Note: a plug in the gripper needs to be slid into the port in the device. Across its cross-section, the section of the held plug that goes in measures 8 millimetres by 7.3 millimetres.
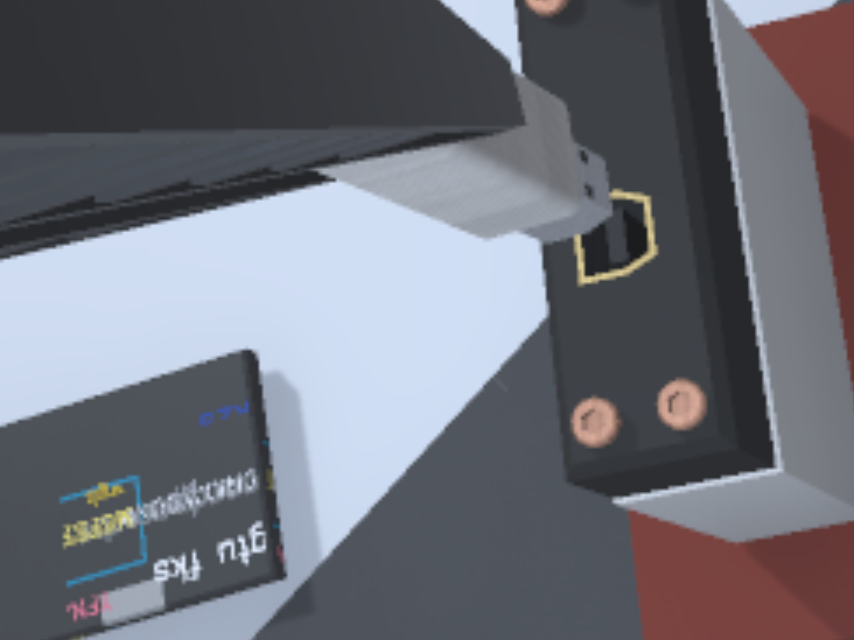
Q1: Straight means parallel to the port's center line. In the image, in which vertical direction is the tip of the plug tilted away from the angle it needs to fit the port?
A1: Up

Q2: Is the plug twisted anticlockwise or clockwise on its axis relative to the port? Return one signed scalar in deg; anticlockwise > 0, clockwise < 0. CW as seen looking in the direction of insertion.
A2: 2

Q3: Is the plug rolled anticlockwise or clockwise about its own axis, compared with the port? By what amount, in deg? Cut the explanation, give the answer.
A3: Anticlockwise, 2°

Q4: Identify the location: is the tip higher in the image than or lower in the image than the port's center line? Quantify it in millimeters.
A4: Lower, 4 mm

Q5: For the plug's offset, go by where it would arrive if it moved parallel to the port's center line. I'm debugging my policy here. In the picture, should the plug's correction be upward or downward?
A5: Upward

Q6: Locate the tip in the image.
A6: (575, 196)

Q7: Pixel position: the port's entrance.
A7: (613, 234)

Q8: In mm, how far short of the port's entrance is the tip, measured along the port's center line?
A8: 30 mm

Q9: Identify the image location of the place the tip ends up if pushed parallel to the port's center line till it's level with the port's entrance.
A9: (669, 266)

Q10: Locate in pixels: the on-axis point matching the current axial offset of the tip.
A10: (513, 160)
